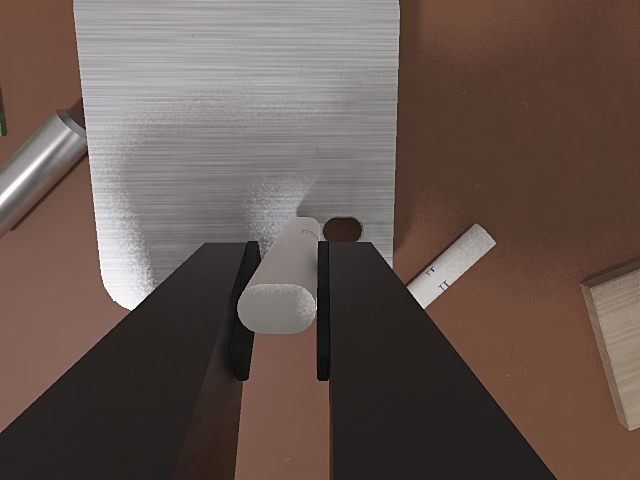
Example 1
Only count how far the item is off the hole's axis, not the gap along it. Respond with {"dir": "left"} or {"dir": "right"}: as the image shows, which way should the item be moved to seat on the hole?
{"dir": "right"}
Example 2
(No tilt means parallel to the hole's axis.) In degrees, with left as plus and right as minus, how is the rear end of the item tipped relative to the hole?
+3°
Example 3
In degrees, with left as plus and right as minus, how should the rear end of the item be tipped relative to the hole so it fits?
-3°
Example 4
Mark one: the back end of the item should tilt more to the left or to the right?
right
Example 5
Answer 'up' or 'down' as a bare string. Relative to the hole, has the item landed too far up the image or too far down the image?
up
